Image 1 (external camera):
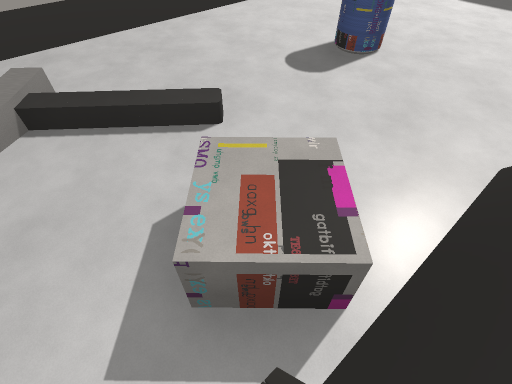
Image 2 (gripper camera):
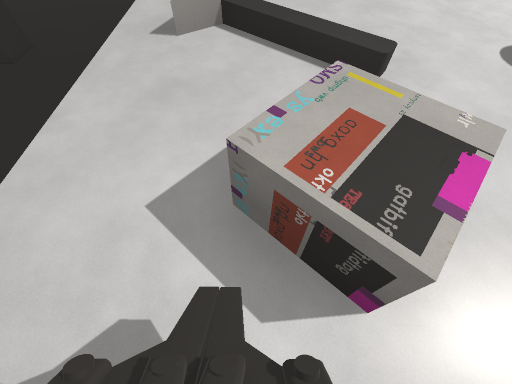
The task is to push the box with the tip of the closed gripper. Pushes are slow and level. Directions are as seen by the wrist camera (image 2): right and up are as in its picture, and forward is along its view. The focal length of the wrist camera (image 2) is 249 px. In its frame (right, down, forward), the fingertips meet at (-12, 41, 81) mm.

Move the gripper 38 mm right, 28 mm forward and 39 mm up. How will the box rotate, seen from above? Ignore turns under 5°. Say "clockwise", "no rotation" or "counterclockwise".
no rotation
